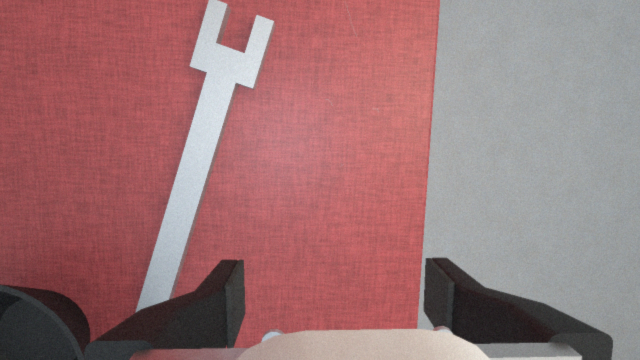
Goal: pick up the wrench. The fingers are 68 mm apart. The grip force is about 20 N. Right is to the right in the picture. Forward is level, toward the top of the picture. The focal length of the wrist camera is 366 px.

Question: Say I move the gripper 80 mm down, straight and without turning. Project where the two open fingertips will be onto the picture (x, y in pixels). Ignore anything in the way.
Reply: (268, 229) and (382, 228)

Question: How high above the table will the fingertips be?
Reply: 34 mm

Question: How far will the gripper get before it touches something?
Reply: All the way

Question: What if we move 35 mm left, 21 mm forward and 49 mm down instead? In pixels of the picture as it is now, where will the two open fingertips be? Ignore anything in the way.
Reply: (190, 205) and (326, 204)

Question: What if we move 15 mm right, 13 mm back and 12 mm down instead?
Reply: (286, 302) and (448, 300)

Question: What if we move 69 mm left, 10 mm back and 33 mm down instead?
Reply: (108, 280) and (255, 278)
